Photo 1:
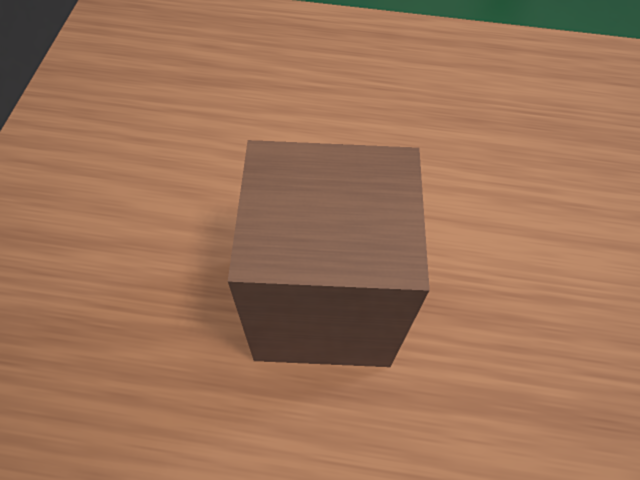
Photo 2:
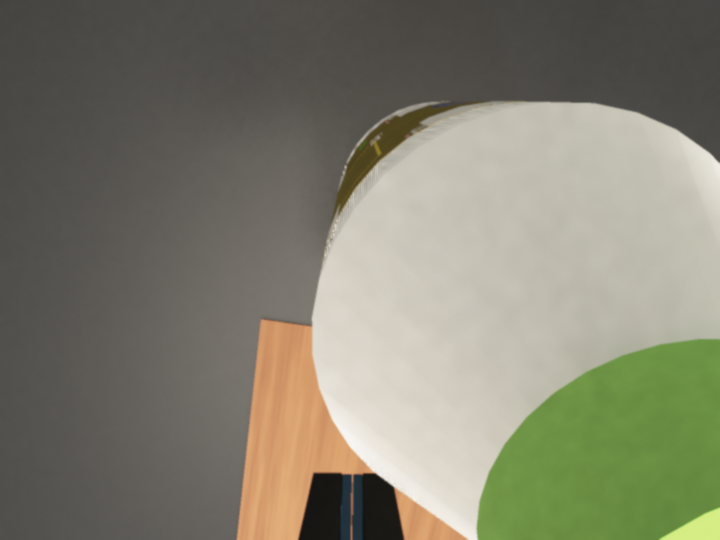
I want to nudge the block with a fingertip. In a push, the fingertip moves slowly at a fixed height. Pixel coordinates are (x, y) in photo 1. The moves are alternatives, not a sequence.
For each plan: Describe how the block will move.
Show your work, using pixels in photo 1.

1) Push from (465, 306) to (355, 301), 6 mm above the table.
Center of mass: (327, 266)
The line of the push goes through the center of mass.
That leaves almost no lever to turn it.
Answer: It slides along with almost no turn.

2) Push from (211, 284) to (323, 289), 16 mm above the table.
Center of mass: (327, 266)
The line of the push goes through the center of mass.
That leaves almost no lever to turn it.
Answer: It slides along with almost no turn.

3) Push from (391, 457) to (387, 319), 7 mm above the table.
Center of mass: (327, 266)
Looking along the push, its line passes 23 mm right of the center of mass.
Pushing on the right turns it counterclockwise.
Answer: It slides, and turns counterclockwise by about 55° (seen from above).
